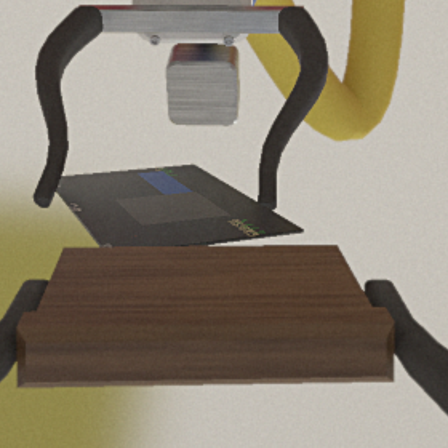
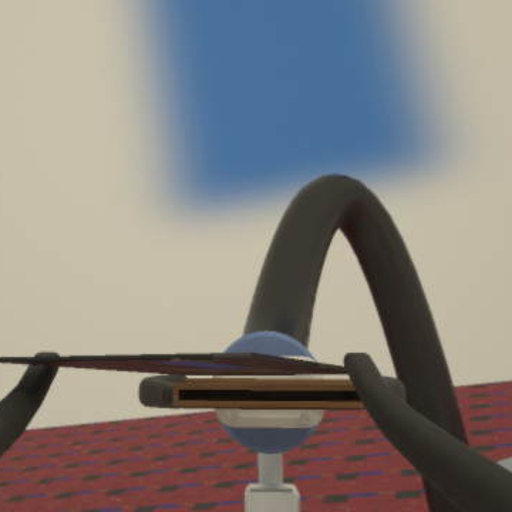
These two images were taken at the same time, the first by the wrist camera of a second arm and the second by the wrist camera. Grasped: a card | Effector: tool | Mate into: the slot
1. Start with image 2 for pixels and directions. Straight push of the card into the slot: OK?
No. Swing the card's back end 19 degrees right, pivoting on its tip. Move the card 3.3 mm left and 6.0 mm down in the image. Then push it straight in.

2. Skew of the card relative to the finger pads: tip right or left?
Right

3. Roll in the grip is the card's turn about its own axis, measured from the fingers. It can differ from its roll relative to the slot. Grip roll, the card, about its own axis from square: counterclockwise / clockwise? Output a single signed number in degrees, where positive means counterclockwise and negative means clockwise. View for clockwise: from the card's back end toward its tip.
0
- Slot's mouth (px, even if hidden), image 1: [201, 261]
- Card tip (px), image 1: [211, 243]
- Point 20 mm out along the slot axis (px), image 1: [199, 231]
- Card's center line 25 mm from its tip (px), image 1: [179, 217]
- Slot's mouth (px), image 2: [268, 395]
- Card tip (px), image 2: [277, 373]
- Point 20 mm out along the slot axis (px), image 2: [266, 396]
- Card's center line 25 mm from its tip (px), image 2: [242, 370]
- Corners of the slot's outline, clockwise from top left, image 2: [178, 389], [360, 390], [361, 401], [178, 400]
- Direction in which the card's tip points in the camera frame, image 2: [0.45, 0.36, 0.82]
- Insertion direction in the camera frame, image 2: [0.13, 0.38, 0.92]
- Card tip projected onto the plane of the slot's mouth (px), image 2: [278, 374]
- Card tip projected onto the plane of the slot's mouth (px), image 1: [215, 288]
